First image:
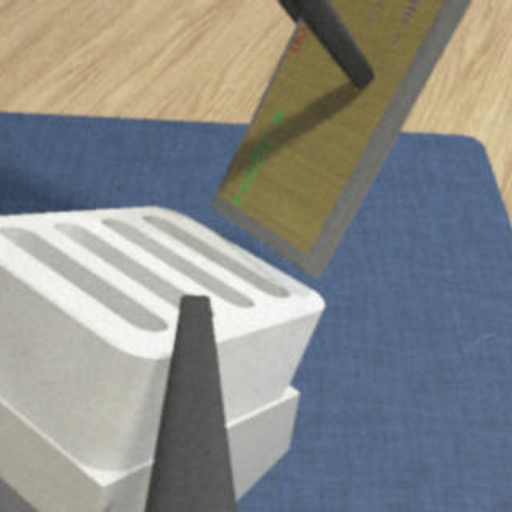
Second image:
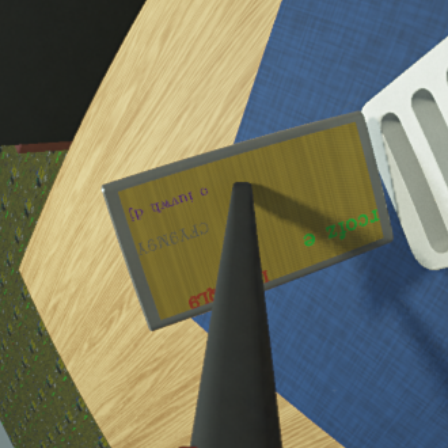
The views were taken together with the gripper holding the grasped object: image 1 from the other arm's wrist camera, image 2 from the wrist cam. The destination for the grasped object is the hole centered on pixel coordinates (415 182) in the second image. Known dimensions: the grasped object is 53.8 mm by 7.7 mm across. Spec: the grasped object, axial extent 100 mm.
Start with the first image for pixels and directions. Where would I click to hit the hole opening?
(213,254)
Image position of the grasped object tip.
(260,240)
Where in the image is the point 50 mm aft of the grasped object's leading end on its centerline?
(338,89)
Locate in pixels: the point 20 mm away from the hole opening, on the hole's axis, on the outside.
(235,194)
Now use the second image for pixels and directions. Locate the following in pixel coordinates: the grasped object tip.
(376,177)
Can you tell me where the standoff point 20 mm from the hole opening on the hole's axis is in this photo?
(378,195)
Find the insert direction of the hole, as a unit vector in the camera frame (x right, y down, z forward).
[0.87, -0.30, 0.40]
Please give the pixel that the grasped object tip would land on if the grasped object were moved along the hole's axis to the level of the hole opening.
(390,172)
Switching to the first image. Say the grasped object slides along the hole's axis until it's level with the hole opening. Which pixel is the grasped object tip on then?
(252,262)
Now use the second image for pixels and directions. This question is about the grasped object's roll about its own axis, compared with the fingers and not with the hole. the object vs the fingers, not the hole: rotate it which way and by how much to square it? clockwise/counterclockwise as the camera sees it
clockwise, 29°
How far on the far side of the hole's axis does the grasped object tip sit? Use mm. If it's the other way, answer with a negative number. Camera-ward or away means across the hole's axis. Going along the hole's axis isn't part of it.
12
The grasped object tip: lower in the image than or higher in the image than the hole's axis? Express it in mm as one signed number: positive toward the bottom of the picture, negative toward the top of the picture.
-7
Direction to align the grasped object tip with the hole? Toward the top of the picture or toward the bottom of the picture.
Down
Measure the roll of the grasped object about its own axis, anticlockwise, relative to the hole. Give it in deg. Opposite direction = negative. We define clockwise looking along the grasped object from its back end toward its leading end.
-17
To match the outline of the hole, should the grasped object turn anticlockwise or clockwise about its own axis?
Anticlockwise
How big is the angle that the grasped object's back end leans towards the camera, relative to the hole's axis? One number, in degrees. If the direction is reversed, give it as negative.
-11
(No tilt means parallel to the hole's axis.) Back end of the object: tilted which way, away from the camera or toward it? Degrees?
Away from the camera, 11°
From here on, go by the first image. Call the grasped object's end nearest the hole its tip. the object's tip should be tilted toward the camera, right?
no
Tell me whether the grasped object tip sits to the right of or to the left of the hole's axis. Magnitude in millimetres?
Right, 12 mm
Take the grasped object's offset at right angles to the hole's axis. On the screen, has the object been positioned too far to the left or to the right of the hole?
It has been positioned too far to the right.
